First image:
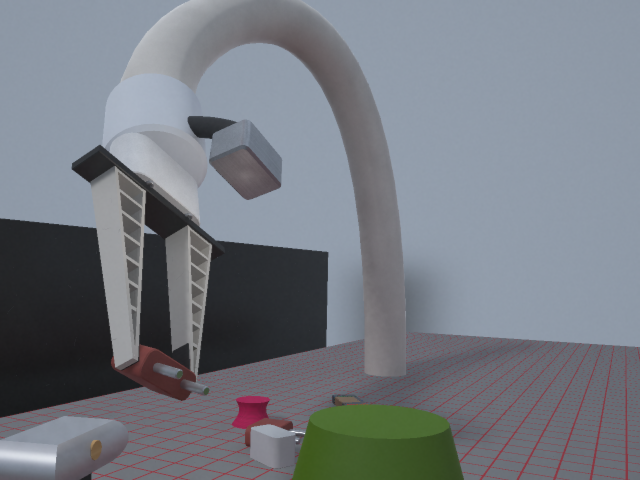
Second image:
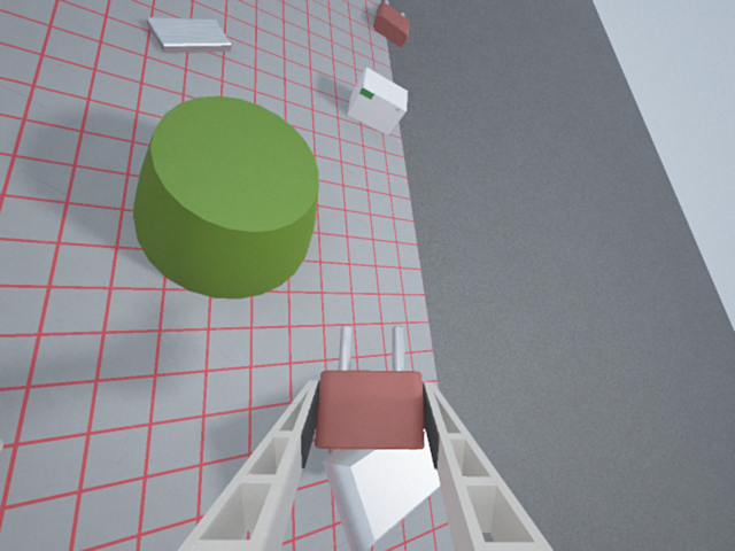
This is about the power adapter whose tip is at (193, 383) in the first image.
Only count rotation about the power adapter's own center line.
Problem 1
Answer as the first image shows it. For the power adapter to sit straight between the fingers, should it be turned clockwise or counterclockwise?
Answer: counterclockwise
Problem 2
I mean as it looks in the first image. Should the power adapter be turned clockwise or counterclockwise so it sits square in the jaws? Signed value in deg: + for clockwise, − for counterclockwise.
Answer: -2.7
